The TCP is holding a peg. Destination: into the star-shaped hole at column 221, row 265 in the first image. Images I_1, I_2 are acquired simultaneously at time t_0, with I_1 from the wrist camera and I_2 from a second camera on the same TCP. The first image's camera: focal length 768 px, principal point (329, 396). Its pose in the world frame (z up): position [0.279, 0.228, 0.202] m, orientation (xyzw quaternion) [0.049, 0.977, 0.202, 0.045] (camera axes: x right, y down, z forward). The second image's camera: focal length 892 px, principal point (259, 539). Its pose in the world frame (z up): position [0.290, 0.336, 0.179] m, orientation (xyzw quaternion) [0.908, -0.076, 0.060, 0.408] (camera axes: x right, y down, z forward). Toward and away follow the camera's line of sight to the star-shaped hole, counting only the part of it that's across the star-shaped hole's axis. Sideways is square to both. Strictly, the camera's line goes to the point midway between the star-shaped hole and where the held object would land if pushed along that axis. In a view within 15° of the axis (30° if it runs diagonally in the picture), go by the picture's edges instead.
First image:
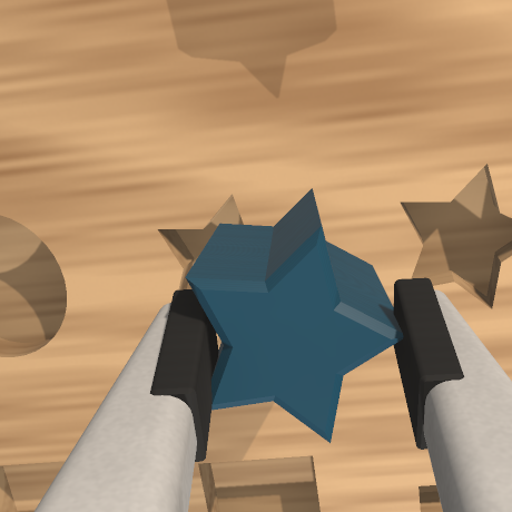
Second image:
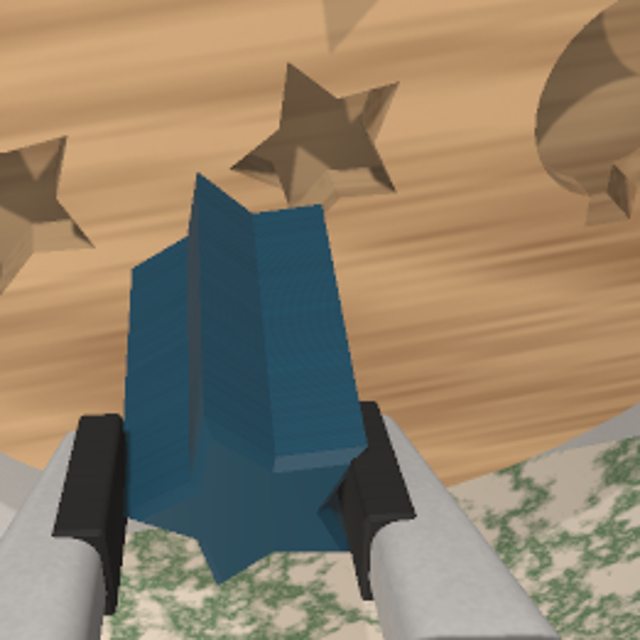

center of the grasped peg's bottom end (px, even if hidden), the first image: (290, 267)
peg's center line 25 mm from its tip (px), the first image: (290, 297)
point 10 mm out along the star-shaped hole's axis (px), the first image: (212, 276)
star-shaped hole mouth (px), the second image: (322, 153)
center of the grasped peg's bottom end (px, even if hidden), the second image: (235, 259)
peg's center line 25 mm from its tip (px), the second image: (243, 366)
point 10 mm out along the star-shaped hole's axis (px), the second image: (336, 181)
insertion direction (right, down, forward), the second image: [-0.17, -0.73, 0.66]
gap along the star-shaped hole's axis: 22.1 mm
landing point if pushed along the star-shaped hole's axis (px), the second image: (215, 189)
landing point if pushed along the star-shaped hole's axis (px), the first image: (302, 243)
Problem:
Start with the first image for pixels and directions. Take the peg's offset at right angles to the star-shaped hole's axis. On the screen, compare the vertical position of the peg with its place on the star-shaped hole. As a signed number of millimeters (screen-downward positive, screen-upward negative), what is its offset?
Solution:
-5.2 mm
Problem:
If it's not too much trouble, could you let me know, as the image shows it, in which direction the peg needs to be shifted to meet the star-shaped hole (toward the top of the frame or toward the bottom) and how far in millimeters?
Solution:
Toward the bottom of the frame, 5.2 mm
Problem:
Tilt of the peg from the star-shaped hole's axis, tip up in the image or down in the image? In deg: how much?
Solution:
3° down
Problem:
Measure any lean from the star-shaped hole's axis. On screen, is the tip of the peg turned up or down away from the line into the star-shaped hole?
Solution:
down
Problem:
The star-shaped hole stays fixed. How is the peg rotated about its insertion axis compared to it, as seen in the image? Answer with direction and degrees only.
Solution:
clockwise 4 degrees
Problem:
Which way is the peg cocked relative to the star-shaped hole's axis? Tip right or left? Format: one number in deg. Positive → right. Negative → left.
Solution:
-6
